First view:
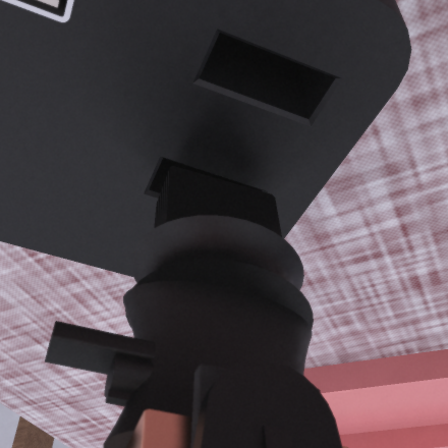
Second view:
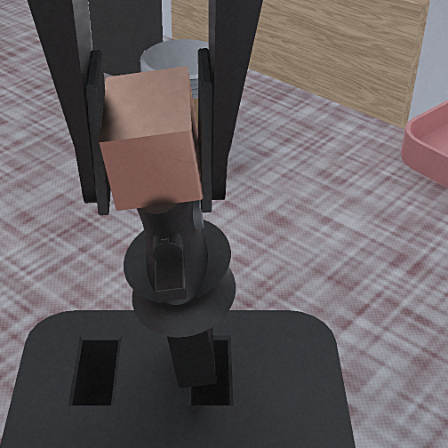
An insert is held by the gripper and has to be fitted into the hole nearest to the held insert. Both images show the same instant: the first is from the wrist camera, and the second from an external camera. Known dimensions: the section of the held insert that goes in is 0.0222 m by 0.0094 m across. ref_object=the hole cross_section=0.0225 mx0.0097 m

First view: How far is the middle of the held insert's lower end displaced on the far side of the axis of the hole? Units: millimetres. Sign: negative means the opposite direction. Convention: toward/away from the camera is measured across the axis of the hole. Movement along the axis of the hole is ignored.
-3
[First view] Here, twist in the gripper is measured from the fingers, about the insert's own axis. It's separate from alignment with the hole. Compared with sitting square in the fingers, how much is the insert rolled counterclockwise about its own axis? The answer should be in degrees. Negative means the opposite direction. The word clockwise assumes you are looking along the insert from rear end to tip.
0
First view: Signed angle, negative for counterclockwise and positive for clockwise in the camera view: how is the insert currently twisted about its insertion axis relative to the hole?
-3°
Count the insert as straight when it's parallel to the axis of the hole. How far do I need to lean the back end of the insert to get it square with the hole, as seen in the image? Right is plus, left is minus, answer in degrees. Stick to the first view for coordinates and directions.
-2°
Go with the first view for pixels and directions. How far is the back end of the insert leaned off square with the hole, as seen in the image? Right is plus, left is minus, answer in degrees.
2°
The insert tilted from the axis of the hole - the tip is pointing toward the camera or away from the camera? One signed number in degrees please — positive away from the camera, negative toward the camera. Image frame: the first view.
7
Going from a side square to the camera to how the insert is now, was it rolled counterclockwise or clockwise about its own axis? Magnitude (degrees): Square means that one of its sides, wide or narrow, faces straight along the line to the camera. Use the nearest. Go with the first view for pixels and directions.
22° clockwise
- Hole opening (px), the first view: (205, 192)
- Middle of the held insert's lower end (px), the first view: (215, 197)
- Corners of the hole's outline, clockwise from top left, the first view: (162, 160), (262, 192), (243, 221), (148, 192)
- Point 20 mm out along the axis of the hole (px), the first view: (201, 264)
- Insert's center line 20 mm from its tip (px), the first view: (218, 263)
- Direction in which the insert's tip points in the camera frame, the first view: [-0.01, -0.64, 0.77]
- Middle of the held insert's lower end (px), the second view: (196, 354)
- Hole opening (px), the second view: (210, 369)
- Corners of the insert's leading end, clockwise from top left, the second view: (178, 327), (211, 323), (216, 383), (180, 388)
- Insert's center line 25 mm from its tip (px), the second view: (182, 282)
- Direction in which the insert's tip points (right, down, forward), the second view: [0.13, 0.77, 0.62]
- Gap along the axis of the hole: 4 mm
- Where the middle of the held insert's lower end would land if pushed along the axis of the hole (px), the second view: (196, 366)
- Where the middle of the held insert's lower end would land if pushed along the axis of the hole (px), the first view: (215, 182)
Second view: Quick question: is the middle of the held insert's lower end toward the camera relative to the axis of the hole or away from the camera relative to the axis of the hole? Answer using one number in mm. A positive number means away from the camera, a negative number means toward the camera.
1
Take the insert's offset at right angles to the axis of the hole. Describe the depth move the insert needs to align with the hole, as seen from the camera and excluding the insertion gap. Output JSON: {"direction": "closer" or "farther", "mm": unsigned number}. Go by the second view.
{"direction": "closer", "mm": 1}
